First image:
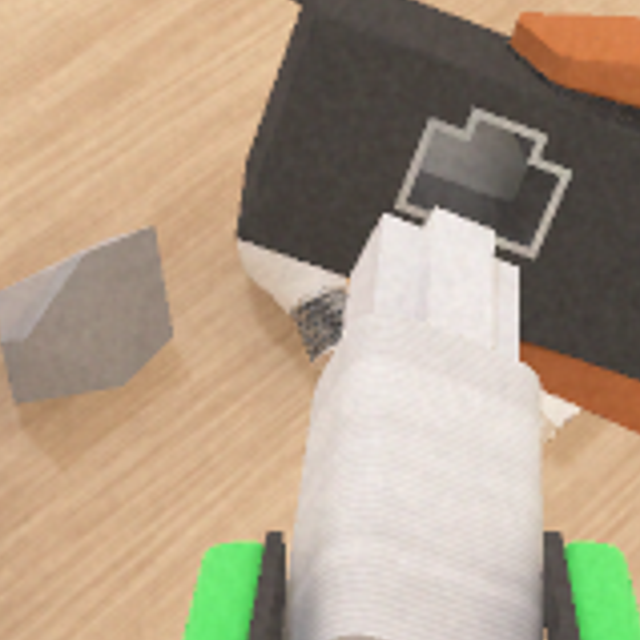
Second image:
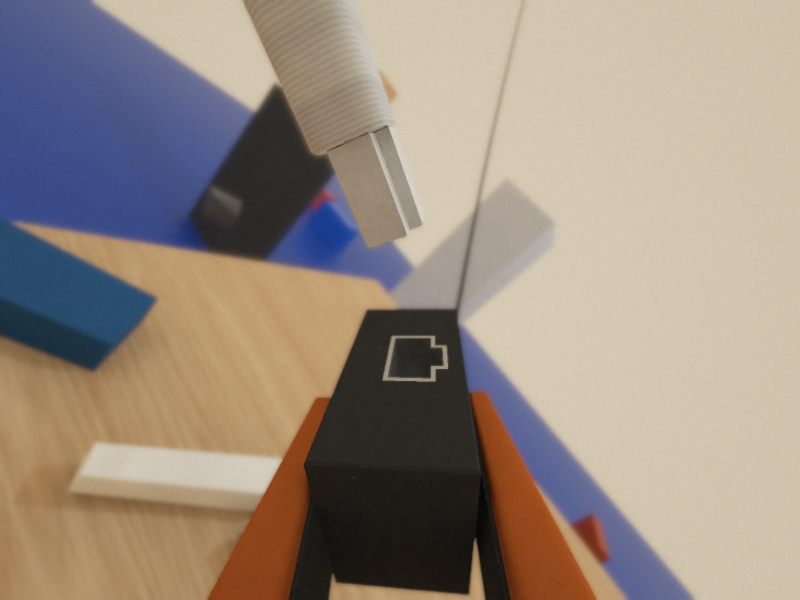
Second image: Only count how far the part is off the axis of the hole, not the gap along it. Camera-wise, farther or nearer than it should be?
Farther

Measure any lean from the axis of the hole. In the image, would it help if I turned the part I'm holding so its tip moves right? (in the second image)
No

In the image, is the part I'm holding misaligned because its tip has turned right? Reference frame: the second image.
Yes

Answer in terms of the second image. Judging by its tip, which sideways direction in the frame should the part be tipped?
Left

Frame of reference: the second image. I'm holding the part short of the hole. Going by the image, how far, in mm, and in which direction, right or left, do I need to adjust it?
2 mm, right

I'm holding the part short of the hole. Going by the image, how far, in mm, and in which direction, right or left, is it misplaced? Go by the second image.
2 mm, left

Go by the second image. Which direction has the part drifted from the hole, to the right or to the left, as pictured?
It has drifted to the left.
